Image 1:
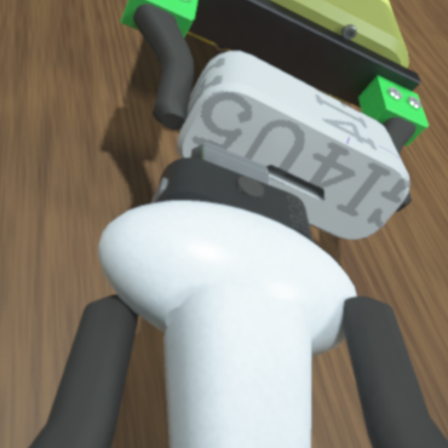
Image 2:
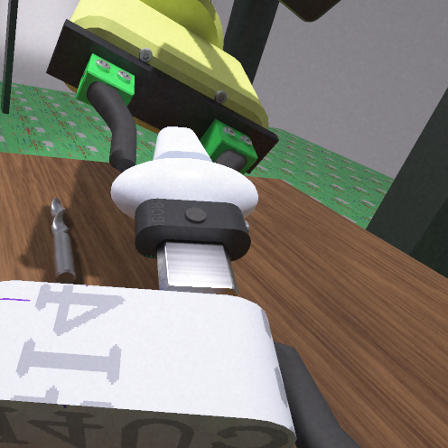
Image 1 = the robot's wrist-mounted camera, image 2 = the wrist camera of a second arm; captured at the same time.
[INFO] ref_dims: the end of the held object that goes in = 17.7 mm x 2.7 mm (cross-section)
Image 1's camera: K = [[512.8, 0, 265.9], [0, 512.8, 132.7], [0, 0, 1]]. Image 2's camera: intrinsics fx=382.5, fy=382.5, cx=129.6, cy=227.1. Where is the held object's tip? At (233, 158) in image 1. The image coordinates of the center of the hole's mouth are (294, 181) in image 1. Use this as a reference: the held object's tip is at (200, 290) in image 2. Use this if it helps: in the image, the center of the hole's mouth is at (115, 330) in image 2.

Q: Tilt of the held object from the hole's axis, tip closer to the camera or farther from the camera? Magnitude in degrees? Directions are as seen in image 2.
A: Closer, 0.2°
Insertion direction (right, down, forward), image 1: [-0.02, -0.47, 0.88]

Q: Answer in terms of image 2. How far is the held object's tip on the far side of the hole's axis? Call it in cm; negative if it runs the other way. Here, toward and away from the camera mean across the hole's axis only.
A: -0.2

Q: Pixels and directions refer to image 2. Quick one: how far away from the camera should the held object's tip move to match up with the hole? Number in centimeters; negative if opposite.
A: +0.2
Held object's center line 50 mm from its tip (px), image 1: (238, 378)
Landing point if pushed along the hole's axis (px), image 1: (234, 138)
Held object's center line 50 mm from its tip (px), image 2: (179, 163)
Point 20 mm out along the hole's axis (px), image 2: (122, 258)
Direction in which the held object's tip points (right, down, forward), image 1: [-0.07, -0.50, 0.87]
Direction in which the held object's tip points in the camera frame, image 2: [0.00, 0.67, -0.74]

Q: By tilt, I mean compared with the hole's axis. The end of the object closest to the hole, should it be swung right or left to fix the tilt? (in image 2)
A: It should be swung left.

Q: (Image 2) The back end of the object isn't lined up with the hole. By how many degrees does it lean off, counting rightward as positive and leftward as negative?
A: -3.3°
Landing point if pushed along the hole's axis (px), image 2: (204, 326)
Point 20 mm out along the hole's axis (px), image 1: (302, 237)
